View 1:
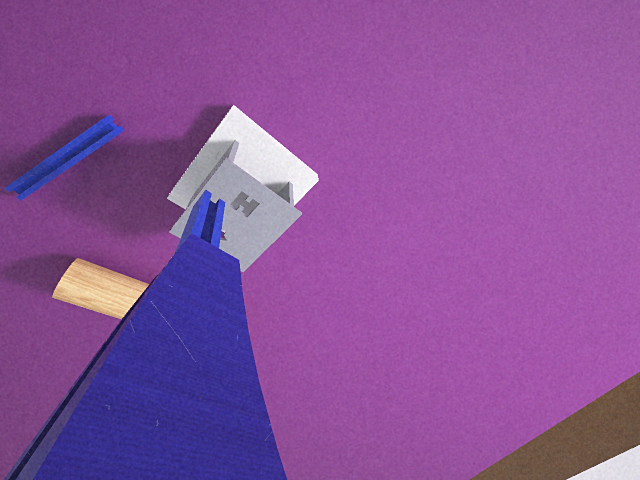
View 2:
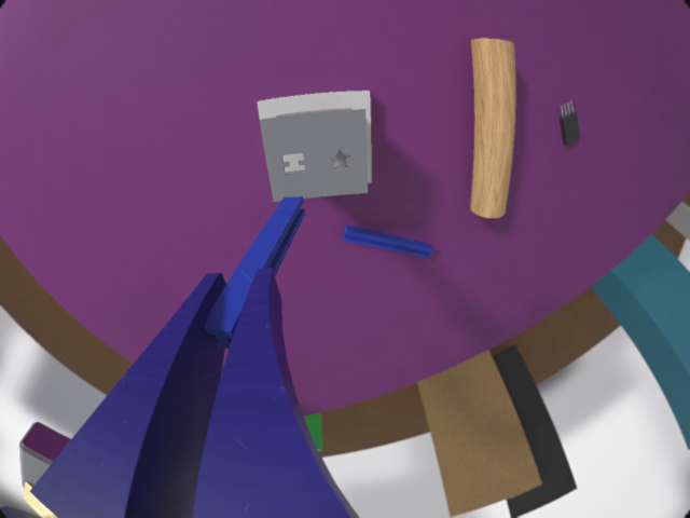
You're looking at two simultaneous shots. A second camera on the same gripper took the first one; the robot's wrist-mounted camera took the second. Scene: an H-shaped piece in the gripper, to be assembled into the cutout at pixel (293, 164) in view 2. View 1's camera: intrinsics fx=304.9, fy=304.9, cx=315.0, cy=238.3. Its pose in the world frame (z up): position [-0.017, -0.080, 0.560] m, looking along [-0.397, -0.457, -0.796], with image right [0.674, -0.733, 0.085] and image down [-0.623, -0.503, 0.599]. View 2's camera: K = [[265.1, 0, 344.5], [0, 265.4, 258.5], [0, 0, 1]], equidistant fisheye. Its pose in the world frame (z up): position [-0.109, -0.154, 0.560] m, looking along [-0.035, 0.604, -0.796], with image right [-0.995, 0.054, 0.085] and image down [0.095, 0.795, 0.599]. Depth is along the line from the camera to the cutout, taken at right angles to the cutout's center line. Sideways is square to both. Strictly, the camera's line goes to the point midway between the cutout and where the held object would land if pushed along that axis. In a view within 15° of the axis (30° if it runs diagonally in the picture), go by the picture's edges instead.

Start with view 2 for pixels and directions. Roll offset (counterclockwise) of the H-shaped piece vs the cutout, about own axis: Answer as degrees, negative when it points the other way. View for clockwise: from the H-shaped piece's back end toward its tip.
0

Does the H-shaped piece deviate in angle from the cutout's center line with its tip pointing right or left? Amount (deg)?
Right, 11 degrees

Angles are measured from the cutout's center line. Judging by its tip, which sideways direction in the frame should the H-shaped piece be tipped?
Left

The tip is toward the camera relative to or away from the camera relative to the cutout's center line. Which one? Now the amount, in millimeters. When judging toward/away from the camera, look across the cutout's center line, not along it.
Away, 15.3 mm

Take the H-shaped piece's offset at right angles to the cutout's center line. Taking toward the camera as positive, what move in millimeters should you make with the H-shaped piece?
15.3 mm

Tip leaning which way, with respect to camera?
Toward the camera.

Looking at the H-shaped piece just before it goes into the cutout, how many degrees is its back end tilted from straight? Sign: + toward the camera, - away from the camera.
-5°
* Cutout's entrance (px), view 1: (244, 204)
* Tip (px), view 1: (209, 204)
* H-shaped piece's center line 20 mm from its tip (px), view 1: (204, 222)
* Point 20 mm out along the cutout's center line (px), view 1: (240, 227)
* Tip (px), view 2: (295, 205)
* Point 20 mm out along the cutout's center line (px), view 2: (289, 176)
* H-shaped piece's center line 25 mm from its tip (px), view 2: (278, 233)
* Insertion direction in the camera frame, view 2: [-0.09, -0.60, 0.80]
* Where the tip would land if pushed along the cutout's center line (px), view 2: (297, 192)
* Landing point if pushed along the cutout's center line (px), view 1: (216, 185)

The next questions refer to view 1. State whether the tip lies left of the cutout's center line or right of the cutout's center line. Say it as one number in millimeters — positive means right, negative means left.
-15.2

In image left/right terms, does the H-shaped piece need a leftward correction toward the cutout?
No
